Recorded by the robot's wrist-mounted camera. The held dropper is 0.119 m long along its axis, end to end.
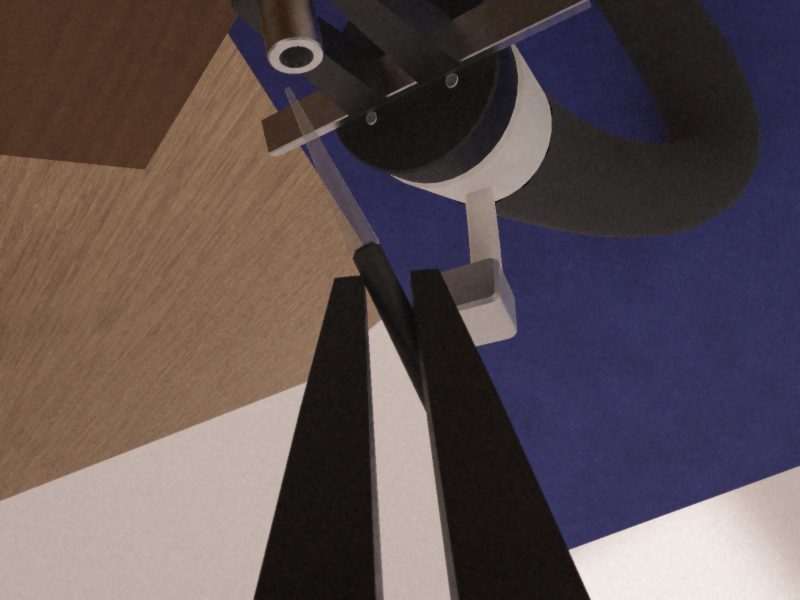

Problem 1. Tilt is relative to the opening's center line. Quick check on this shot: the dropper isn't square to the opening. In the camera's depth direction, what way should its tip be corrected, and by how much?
Toward the camera, 5°
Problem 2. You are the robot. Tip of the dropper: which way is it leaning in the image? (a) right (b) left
b
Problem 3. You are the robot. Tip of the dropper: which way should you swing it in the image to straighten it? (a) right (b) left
a
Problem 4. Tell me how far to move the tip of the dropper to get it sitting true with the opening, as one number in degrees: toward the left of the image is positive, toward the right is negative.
-13°
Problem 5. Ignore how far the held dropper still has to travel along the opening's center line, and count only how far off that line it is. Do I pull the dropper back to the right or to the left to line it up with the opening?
right
